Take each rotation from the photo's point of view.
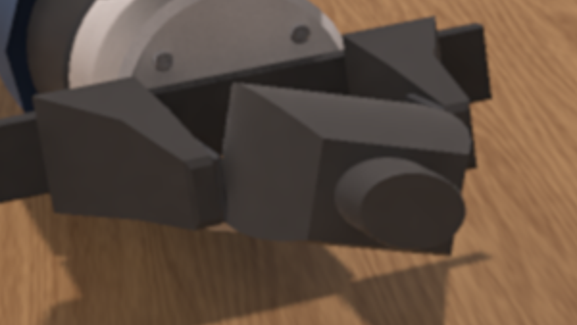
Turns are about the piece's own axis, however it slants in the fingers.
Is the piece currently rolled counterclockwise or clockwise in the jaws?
clockwise
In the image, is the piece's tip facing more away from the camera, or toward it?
toward
